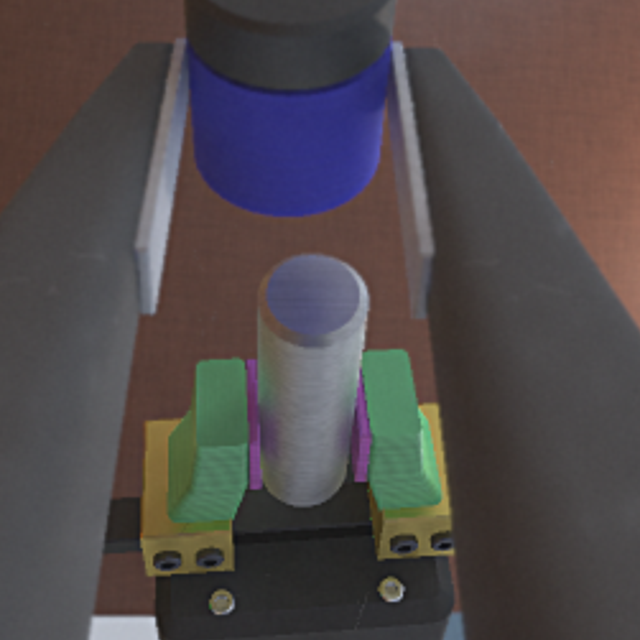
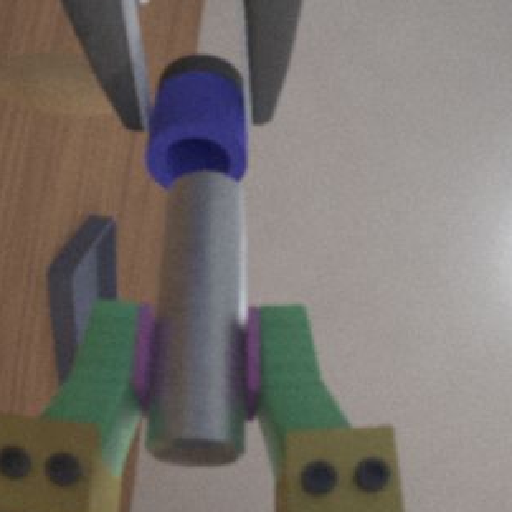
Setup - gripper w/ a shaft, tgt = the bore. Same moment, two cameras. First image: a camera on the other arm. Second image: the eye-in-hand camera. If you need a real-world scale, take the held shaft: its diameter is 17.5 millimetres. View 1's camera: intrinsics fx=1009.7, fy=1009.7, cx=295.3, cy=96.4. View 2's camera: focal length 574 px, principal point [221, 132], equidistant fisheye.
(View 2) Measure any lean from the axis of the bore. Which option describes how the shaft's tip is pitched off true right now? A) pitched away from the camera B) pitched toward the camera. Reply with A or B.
B

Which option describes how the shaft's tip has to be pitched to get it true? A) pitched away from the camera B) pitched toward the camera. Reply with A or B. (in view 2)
A

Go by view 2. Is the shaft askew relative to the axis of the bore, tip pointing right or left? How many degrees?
0°

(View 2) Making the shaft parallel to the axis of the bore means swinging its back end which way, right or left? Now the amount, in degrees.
0°

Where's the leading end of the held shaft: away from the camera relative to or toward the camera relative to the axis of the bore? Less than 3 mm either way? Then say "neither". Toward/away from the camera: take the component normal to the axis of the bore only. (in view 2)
Toward

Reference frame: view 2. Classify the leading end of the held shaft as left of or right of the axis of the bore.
Right

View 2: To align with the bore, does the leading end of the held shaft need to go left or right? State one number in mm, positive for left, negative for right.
+2.8

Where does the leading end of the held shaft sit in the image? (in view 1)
[313, 293]

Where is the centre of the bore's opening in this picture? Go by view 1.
[286, 146]

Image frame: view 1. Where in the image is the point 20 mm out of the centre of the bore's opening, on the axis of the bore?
[285, 233]

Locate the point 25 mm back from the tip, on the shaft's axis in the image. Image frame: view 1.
[308, 375]

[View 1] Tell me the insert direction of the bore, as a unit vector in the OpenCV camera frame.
[0.02, -0.74, -0.67]

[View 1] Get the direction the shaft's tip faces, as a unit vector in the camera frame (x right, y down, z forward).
[0.02, -0.70, -0.71]

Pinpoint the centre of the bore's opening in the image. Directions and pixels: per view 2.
[196, 162]

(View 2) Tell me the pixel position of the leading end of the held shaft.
[206, 192]

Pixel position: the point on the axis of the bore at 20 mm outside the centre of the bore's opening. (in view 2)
[192, 219]

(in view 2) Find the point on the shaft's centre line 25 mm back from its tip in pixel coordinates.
[201, 287]

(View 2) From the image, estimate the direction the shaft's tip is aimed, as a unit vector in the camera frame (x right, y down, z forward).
[0.02, -0.69, 0.72]

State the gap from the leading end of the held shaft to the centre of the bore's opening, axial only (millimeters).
21.4

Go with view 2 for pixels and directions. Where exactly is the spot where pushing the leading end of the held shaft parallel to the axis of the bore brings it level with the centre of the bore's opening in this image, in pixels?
[209, 131]

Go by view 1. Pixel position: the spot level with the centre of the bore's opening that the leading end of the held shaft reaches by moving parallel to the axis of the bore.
[318, 201]

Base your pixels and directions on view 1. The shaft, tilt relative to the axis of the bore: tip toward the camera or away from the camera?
Toward

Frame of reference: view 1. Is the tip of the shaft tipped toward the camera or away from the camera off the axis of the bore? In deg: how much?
3° toward

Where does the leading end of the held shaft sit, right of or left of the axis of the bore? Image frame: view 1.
Right

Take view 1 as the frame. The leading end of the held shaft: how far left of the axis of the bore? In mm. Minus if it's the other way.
-4.8
